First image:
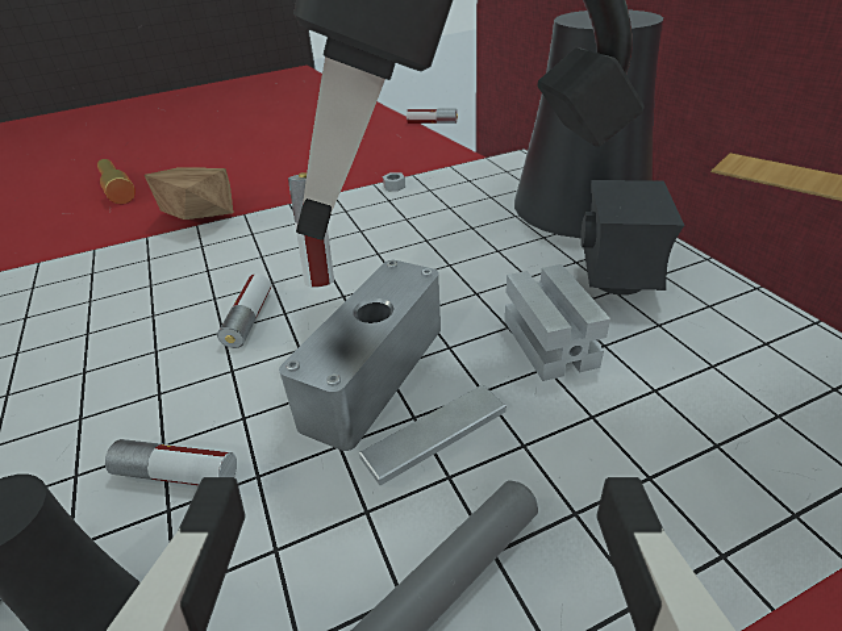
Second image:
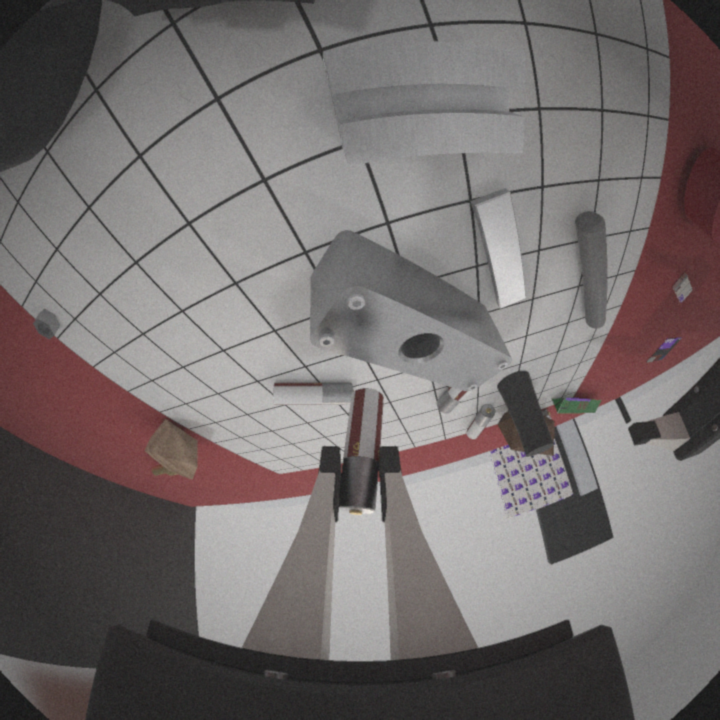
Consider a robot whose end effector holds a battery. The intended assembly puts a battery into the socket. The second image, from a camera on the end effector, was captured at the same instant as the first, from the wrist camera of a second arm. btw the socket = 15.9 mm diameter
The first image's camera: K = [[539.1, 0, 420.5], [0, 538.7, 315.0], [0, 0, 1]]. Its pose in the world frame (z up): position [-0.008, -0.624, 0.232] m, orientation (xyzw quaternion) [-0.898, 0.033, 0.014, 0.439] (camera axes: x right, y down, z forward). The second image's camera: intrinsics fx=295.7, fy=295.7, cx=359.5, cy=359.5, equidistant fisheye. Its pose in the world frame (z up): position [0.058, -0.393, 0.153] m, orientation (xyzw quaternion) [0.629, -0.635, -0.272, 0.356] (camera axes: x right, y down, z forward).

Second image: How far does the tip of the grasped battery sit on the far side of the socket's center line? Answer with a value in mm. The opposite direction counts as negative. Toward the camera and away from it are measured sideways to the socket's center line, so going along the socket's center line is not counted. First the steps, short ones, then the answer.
The second image: tip at [367, 396], socket at [421, 349]
The first image: tip at [319, 282], socket at [373, 310]
Let g be the gap along the axis, d the offset away from the second image's camera, and s the offset to the right in the second image
s ≈ -25.9 mm
In the second image it looks 13.0 mm out along the axis: 0.81 g + 0.59 d + 0.08 s = 13.0
In the first image it looks -23.7 mm across the axis (right is positive): -0.99 d + 0.15 s = -23.7
Solving: g = 4.0 mm, d = 20.0 mm
So: 20.0

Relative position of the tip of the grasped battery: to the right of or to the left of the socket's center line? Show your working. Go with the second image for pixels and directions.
Tip at [367, 396], socket at [421, 349]
Gap along the axis ≈ 4.2 mm
Pushed straight in, it lands at [366, 388]
Its miss has a component of 62.1 px to the left
Scale that way ≈ 2.4 px/mm
Offset = 62.1 / 2.4 = 25.9 mm
So: left

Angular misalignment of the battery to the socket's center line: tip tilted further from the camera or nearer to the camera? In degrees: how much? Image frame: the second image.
4° further

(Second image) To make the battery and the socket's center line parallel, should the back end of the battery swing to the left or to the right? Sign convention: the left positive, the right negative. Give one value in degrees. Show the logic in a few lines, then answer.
Tip at [367, 396]
50 mm back along its center line: [355, 510]
If it were straight, that would be at [384, 510]
The difference has a component of 26.5 px to the left
At about 2.69 px/mm, that's 26.5 / 2.69 = 9.9 mm
Its back end leans asin(9.9 / 50) = 11° that way, so its tip points to the right
So: -11
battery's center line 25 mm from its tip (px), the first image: [312, 231]
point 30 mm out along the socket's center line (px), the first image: [365, 253]
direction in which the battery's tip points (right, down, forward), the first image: [0.05, 0.90, 0.44]
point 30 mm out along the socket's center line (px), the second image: [441, 418]
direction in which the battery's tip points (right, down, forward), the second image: [0.10, -0.78, 0.62]
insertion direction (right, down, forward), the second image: [-0.11, -0.79, 0.60]
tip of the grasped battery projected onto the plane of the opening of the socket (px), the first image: [320, 289]

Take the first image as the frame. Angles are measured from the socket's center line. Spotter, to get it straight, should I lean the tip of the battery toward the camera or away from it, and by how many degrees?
Away from the camera, 12°

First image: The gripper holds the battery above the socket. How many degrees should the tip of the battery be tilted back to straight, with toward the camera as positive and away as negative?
-12°
